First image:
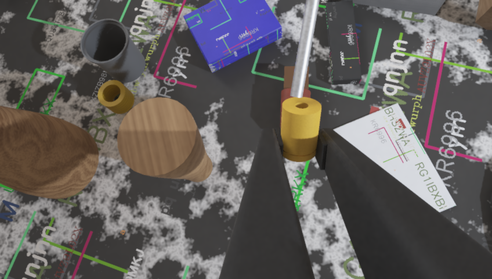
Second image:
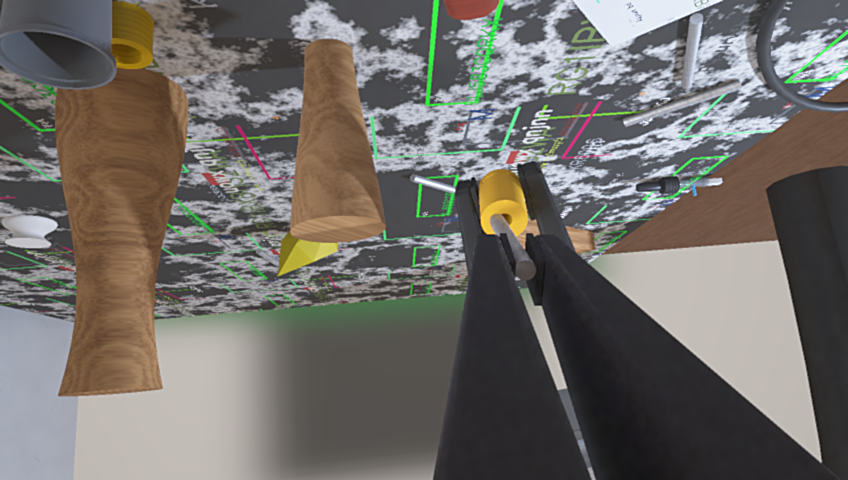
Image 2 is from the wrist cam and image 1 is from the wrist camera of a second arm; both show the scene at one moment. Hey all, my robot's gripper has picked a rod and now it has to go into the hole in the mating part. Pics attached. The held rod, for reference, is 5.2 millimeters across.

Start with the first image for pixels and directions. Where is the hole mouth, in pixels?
x=301, y=105
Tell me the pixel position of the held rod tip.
x=296, y=96
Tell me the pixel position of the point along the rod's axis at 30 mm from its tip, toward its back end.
x=309, y=21
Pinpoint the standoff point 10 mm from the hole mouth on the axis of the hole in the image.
x=303, y=83
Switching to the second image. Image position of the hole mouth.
x=504, y=220
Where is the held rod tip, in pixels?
x=496, y=220
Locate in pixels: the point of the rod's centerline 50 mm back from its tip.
x=518, y=258
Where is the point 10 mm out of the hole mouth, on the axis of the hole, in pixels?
x=506, y=236
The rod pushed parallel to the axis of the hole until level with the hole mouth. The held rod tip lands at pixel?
x=496, y=216
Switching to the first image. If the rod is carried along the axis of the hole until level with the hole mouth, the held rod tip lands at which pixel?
x=295, y=102
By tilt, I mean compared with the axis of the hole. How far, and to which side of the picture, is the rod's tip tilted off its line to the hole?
5° to the left
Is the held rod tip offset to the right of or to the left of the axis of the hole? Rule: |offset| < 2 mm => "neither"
Left
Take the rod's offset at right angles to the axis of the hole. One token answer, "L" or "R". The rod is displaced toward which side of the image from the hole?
L
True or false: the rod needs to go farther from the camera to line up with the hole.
False
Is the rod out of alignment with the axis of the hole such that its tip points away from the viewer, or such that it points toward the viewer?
Toward
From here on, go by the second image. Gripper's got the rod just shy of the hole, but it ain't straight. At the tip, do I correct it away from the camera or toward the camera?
Toward
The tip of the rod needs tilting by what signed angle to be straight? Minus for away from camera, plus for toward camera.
+20°
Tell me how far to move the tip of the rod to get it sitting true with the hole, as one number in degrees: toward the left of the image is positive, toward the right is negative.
-5°
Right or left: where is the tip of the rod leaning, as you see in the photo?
left
